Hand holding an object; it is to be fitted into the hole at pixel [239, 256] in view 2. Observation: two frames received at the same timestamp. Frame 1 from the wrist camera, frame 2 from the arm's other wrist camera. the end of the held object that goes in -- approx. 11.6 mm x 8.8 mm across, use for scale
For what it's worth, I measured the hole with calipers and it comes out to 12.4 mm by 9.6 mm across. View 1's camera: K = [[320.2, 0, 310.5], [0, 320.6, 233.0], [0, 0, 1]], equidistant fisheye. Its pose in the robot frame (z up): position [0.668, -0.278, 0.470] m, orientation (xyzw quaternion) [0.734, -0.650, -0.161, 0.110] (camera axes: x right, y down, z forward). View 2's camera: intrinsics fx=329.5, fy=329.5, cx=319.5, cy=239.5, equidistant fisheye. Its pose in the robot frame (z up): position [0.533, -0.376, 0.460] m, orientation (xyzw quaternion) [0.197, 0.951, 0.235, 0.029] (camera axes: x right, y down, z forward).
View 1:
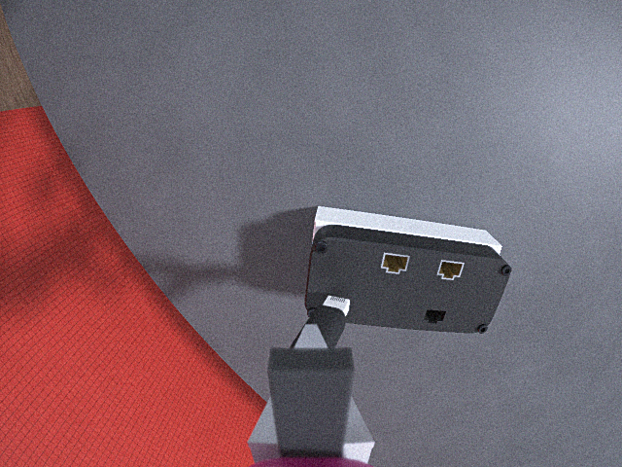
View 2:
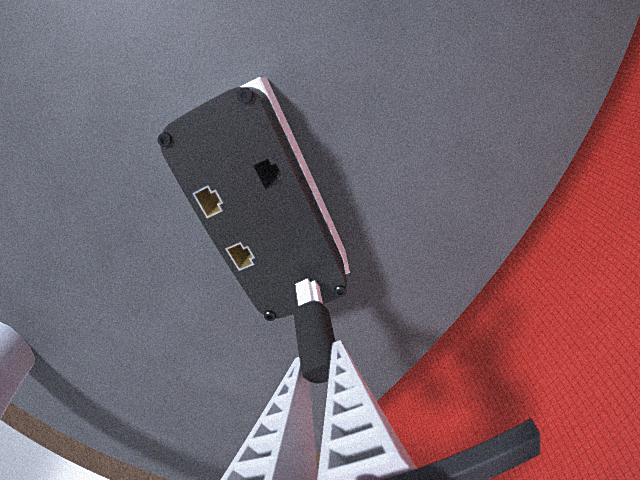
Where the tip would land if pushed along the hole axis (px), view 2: (307,280)
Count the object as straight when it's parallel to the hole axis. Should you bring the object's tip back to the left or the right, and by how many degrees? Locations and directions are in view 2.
The right, 9.4°
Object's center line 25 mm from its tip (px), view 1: (323,329)
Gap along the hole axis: 6 mm
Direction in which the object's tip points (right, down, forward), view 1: [0.36, -0.33, 0.87]
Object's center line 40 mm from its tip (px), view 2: (319,358)
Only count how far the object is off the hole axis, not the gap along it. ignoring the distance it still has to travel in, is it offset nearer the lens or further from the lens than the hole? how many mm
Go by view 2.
further from the lens, 8 mm
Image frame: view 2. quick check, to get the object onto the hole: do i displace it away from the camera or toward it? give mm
toward the camera, 8 mm
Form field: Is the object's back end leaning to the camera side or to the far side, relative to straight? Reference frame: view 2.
The back end leans 12.5° to the far side.
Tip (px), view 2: (307,287)
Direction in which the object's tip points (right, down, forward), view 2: [-0.15, -0.66, 0.74]
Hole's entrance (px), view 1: (395,262)
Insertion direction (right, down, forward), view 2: [-0.04, -0.46, 0.89]
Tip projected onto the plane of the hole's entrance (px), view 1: (339,296)
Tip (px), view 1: (338,302)
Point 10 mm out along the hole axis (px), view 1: (398,271)
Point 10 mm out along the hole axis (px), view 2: (236,267)
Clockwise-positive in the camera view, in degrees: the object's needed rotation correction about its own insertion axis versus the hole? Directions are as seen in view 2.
5.9°
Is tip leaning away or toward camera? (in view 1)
away
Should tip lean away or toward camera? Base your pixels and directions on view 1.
toward
